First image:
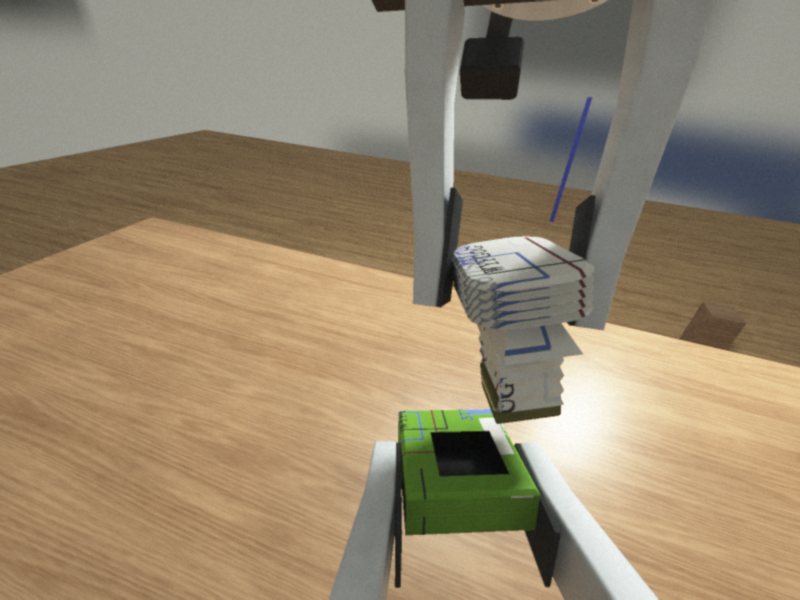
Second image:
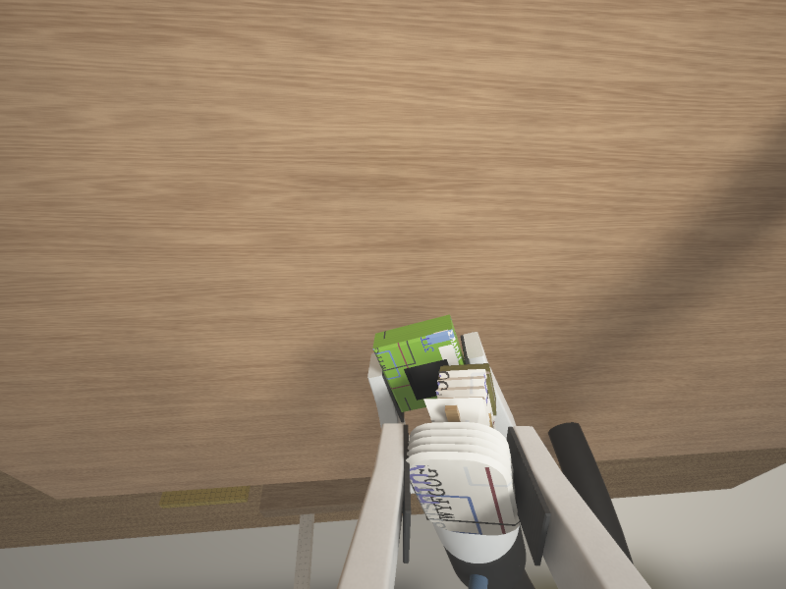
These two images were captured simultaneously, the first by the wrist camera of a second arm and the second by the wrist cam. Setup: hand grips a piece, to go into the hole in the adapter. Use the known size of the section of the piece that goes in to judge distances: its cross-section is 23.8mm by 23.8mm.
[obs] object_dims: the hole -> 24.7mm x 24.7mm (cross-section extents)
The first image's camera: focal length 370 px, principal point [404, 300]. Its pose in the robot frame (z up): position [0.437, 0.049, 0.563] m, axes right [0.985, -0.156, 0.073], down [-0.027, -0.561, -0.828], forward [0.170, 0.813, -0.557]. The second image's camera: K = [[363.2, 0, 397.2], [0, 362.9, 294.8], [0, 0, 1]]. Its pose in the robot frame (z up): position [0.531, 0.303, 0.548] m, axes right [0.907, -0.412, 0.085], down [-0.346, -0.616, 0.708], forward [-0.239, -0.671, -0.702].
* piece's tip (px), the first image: [518, 401]
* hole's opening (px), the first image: [466, 451]
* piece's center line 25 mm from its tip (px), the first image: [515, 345]
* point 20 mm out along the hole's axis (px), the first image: [470, 405]
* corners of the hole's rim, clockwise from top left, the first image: [430, 431], [489, 430], [509, 474], [439, 476]
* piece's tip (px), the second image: [468, 380]
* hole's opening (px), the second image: [431, 380]
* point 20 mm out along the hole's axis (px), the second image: [432, 407]
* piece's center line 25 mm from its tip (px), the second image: [466, 422]
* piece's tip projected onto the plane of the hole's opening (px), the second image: [464, 360]
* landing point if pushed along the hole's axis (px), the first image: [514, 435]

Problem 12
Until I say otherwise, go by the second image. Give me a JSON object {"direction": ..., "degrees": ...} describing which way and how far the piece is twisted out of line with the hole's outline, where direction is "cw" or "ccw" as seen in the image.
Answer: {"direction": "cw", "degrees": 3}

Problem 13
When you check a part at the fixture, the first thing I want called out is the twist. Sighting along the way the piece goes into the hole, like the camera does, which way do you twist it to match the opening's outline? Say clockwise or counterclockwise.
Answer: counterclockwise

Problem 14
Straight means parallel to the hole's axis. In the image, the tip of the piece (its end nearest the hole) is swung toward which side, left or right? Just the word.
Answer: right

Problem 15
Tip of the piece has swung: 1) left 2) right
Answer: 2

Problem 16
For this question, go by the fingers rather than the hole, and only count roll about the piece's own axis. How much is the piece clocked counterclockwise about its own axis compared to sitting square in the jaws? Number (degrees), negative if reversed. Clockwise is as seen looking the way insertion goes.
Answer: 17

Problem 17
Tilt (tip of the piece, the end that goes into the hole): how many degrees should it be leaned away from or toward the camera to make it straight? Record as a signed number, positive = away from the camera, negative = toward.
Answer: 5°

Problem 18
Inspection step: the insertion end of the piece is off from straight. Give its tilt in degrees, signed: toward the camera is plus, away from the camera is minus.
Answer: 5°

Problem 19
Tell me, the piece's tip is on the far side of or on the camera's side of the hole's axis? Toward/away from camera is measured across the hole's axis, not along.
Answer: camera's side

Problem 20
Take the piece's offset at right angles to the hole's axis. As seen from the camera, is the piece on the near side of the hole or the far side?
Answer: near
